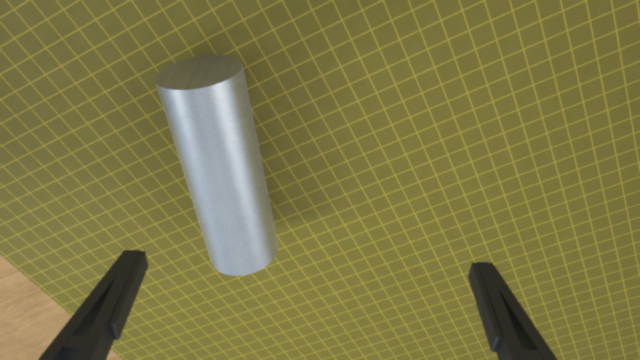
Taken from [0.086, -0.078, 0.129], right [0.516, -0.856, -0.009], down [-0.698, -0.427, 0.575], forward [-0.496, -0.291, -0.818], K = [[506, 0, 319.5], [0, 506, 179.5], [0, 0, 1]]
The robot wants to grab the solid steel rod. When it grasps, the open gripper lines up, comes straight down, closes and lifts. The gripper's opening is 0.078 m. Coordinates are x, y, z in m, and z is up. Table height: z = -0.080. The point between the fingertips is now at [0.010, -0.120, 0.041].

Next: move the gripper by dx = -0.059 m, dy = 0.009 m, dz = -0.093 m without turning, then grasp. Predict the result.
It slips out of the fingers as they lift.

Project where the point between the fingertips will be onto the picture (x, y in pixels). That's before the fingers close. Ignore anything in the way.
[230, 190]

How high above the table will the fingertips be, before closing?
0.028 m
